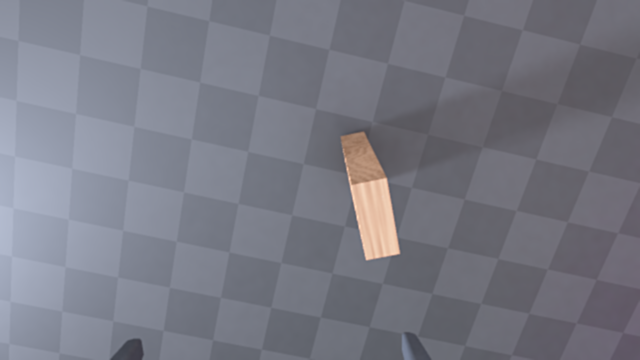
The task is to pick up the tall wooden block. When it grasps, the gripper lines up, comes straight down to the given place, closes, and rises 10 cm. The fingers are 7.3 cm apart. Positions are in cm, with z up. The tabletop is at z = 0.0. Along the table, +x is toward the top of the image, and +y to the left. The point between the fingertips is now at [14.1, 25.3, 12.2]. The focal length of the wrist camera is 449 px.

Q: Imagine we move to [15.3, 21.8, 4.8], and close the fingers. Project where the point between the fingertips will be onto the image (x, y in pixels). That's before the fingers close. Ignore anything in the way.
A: [369, 208]

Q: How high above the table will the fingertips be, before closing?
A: 4.8 cm

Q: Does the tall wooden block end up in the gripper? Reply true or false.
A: true

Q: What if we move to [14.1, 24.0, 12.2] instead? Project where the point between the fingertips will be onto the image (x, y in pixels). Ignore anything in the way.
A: [317, 344]

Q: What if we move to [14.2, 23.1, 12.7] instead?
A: [350, 351]

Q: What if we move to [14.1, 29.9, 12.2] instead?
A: [105, 344]
